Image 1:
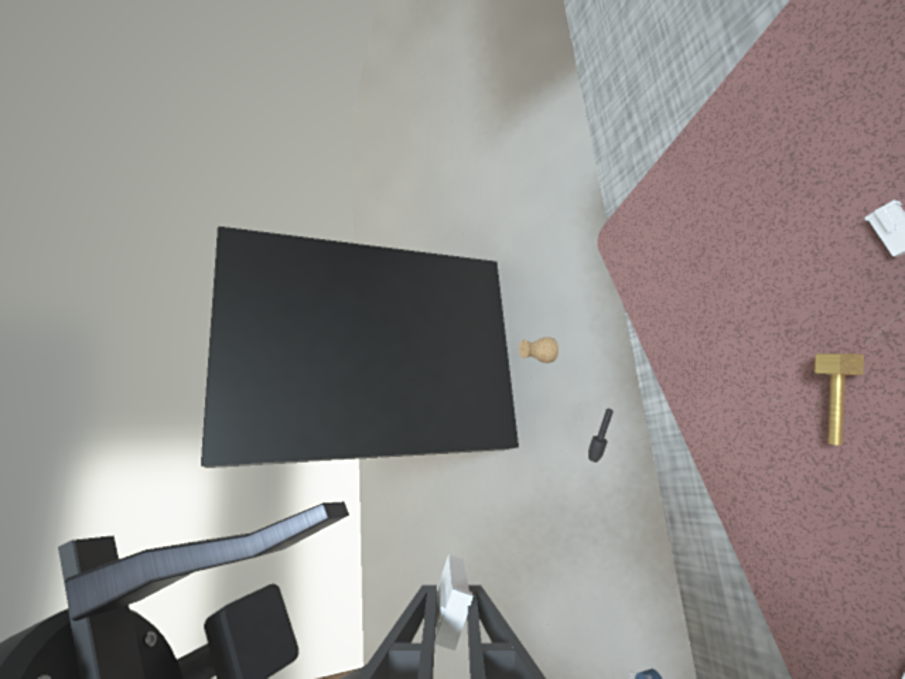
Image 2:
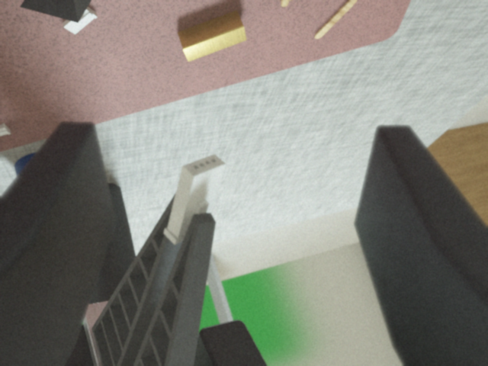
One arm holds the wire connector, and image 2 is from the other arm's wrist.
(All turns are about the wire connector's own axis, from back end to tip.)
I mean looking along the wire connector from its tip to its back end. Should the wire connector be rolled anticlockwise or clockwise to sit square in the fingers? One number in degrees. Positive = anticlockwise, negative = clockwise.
-19.1
